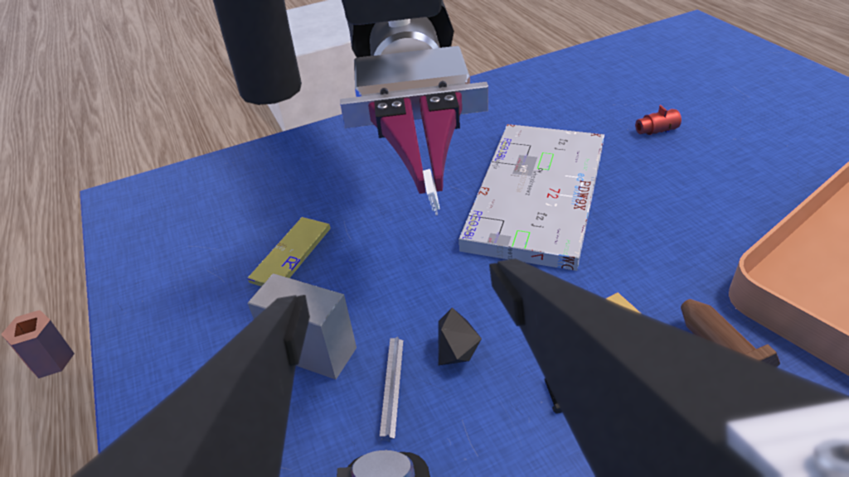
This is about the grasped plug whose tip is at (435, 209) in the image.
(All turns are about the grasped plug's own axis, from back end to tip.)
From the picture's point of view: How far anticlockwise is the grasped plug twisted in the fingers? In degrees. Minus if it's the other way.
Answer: 10
